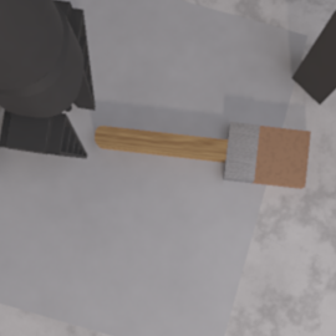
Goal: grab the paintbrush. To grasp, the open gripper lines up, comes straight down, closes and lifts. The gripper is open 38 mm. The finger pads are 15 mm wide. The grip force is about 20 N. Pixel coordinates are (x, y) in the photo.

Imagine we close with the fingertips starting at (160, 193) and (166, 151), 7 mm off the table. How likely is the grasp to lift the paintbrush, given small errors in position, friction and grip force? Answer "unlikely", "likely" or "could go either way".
unlikely
